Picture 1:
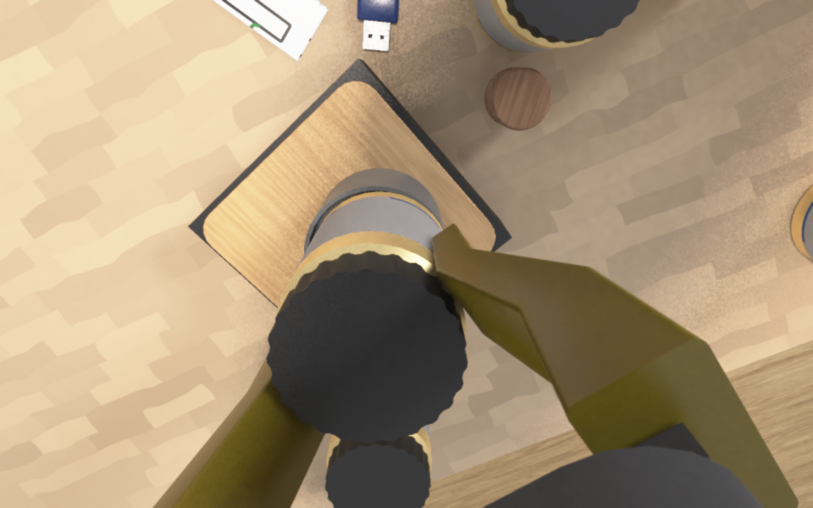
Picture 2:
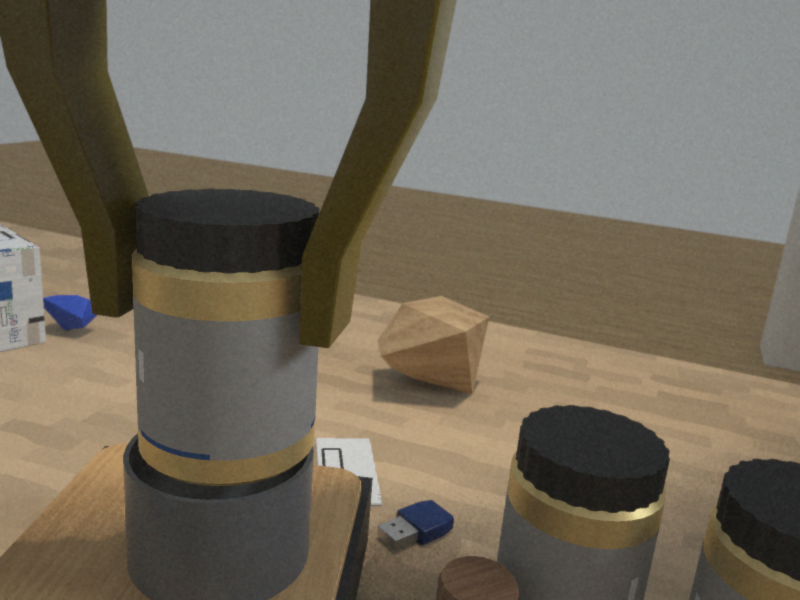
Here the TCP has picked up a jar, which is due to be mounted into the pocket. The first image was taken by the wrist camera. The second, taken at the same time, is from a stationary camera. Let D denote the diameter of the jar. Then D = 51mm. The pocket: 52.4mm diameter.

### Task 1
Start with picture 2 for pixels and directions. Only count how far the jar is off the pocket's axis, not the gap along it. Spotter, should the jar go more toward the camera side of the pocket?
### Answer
No

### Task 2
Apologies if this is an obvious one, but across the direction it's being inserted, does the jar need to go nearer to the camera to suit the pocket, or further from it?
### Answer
further

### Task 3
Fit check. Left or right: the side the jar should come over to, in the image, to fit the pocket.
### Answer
Left

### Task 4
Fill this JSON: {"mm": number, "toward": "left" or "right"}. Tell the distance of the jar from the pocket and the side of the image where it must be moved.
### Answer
{"mm": 2.2, "toward": "left"}

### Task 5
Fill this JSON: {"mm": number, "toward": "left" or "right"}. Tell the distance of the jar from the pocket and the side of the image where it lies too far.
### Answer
{"mm": 2.2, "toward": "right"}
